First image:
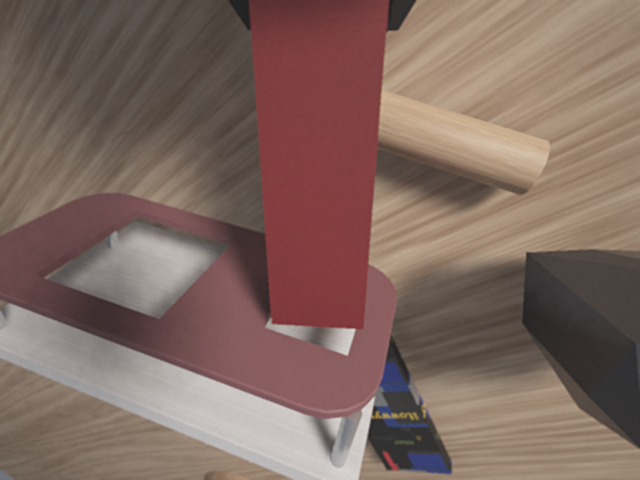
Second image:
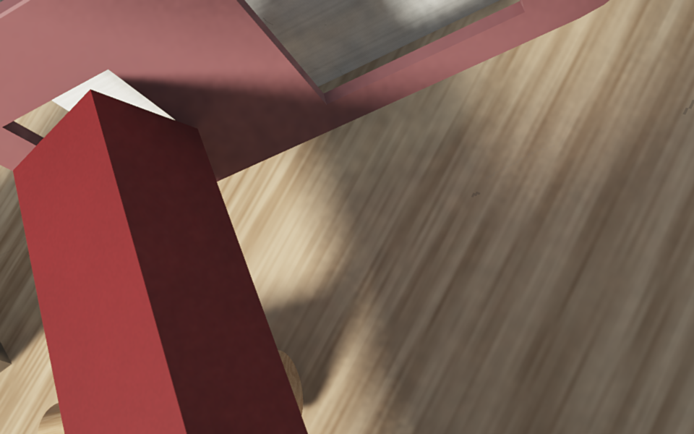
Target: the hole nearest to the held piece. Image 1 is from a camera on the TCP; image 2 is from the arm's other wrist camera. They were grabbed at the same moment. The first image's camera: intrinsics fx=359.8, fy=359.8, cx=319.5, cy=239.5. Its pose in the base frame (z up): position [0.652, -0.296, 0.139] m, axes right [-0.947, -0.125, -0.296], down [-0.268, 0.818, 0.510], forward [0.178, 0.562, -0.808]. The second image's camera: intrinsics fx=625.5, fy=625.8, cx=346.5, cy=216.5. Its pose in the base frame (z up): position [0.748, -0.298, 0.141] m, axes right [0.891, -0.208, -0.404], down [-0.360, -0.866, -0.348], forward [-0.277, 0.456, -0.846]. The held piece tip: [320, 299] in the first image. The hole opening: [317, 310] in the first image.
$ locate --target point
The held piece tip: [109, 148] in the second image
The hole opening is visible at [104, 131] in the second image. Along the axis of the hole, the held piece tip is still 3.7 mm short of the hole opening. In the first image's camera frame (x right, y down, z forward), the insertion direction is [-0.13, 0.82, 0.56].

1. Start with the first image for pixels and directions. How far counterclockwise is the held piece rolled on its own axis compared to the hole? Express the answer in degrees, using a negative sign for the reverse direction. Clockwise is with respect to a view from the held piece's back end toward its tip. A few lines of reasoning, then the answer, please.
Across its tip, its midline runs from [279, 297] to [362, 301]
Matched to the hole, that would run from [282, 292] to [361, 307]
So it's rolled about 12° counterclockwise
Answer: 12

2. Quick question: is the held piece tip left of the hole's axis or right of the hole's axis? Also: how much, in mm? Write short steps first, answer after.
Tip at [320, 299], hole at [317, 310]
Gap along the axis ≈ 3.7 mm
Pushed straight in, it lands at [319, 307]
Its miss has a component of 1.5 px right
Scale that way ≈ 2.92 px/mm
Offset = 1.5 / 2.92 = 0.5 mm
Answer: right, 0.5 mm

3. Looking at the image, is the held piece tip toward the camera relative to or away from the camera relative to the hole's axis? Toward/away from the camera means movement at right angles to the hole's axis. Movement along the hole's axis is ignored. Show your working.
The first image: tip at [320, 299], hole at [317, 310]
The second image: tip at [109, 148], hole at [104, 131]
Let g be the gap along the axis, d the offset away from the first image's camera, and s the offset to the right in the first image
s ≈ 0.5 mm
In the first image it looks 3.6 mm out along the axis: 0.71 g + 0.71 d = 3.6
In the second image it looks 0.8 mm across the axis (right is positive): 0.79 d - 0.61 s = 0.8
Solving: g = 3.7 mm, d = 1.4 mm
Answer: away

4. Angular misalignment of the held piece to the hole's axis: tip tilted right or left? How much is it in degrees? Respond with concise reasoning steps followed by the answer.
Tip at [320, 299]
50 mm back along its center line: [321, 151]
If it were straight, that would be at [345, 160]
The difference has a component of 24.9 px left
At about 3.73 px/mm, that's 24.9 / 3.73 = 6.7 mm
Its back end leans asin(6.7 / 50) = 8° that way, so its tip points right
Answer: right, 8 degrees

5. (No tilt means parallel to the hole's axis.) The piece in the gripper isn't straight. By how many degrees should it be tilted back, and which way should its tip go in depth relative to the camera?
7°, tip away from the camera
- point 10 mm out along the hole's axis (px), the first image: [321, 288]
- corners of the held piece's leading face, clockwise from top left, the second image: [90, 88], [197, 128], [124, 195], [12, 170]
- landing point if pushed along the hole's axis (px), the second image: [108, 135]
